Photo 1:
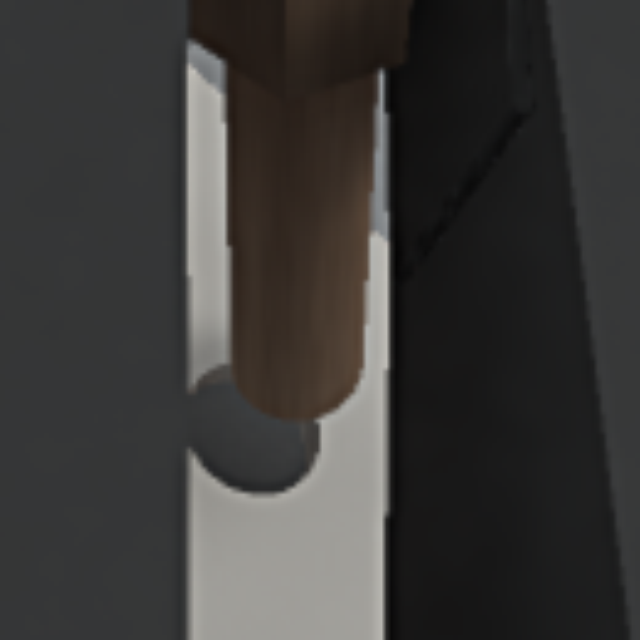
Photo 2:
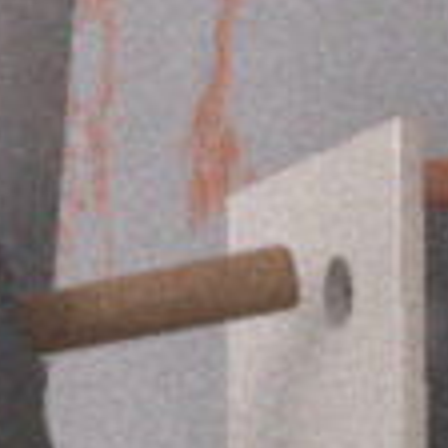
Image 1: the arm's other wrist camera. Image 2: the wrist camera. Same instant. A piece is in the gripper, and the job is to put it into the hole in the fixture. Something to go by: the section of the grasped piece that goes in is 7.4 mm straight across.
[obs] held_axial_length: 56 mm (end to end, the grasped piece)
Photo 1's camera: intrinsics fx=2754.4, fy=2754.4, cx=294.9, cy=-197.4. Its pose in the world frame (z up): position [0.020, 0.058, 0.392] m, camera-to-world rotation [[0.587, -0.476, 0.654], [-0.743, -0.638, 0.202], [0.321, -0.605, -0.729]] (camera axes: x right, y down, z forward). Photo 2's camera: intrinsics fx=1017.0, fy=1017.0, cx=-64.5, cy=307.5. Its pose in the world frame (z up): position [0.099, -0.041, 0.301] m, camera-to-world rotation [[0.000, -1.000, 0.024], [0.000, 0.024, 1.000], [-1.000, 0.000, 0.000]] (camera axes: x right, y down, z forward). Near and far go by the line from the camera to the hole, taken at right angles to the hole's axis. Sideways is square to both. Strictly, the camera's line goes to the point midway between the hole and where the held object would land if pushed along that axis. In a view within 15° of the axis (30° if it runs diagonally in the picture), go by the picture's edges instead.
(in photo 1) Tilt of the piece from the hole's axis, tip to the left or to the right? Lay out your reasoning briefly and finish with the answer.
Tip at x=296, y=368
30 mm back along its center line: x=302, y=56
If it were straight, that would be at x=500, y=79
The difference has a component of 173.5 px to the left
At about 21.24 px/mm, that's 173.5 / 21.24 = 8.2 mm
Its tail end leans asin(8.2 / 30) = 16° that way, so its tip points to the right
Final answer: right

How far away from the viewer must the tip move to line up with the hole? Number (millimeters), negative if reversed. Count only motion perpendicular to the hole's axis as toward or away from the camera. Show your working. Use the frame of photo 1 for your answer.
Photo 1: tip at x=296, y=368, hole at x=252, y=427
Photo 2: tip at x=294, y=275, hole at x=337, y=292
Let g be the gap along the axis, d the offset away from photo 1's camera, and s the offset to the right in photo 1
s ≈ 0.1 mm
In photo 1 it looks 4.0 mm out along the axis: 0.53 g + 0.85 d = 4.0
In photo 2 it looks 4.3 mm out along the axis: 0.93 g + 0.06 d - 0.36 s = 4.3
Solving: g = 4.5 mm, d = 1.9 mm
Final answer: -1.9
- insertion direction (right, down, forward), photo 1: [-0.32, 0.60, 0.73]
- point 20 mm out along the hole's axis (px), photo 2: x=153, y=292
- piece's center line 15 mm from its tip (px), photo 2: x=156, y=302
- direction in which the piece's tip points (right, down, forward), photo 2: [0.95, -0.19, -0.25]
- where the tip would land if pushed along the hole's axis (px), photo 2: x=337, y=275
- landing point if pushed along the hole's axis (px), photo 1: x=270, y=404

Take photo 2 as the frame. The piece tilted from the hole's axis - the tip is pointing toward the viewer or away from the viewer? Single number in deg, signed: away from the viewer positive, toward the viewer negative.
-14

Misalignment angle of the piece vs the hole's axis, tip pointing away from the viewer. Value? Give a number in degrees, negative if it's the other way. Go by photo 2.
-14
